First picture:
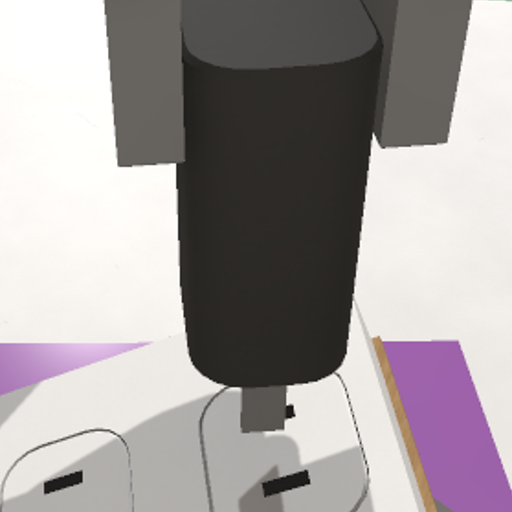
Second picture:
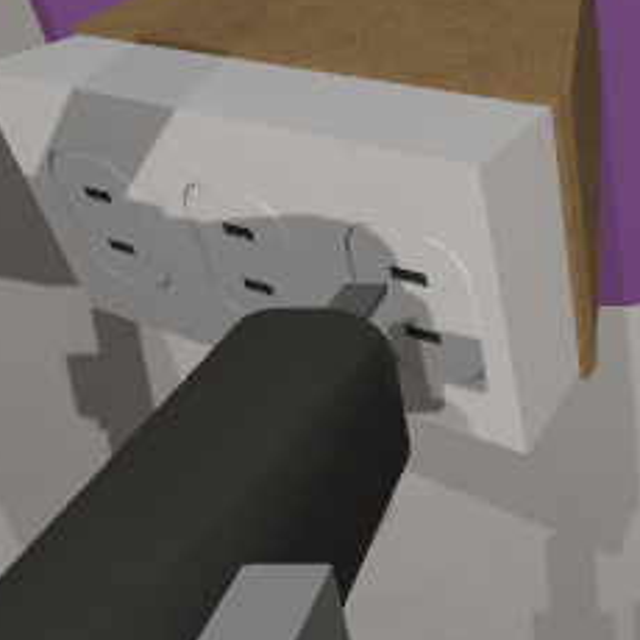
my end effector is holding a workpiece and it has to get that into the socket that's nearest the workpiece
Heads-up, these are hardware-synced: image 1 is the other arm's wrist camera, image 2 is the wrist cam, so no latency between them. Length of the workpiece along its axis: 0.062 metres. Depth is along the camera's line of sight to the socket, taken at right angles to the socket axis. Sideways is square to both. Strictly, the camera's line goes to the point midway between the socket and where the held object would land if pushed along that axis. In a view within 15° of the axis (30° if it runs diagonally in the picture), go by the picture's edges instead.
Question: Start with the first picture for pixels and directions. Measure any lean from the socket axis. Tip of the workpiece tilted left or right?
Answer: Left
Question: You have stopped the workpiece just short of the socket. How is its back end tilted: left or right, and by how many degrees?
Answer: Right, 22°
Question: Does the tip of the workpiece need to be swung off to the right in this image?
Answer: Yes.
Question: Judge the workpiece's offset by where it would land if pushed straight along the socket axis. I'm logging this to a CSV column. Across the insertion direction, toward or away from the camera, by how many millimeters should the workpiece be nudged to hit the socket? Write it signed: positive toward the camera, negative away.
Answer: 4.0
